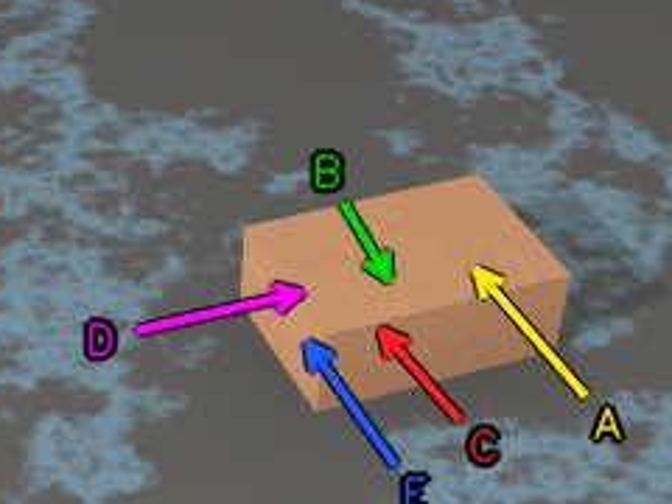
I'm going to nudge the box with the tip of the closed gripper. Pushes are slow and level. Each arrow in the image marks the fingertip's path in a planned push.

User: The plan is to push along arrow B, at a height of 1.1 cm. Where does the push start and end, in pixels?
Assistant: From (344, 204) to (388, 277)

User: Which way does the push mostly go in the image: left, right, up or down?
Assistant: down

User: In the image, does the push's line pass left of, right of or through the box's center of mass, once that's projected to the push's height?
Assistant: Through it

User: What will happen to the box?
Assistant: It slides along with almost no turn.
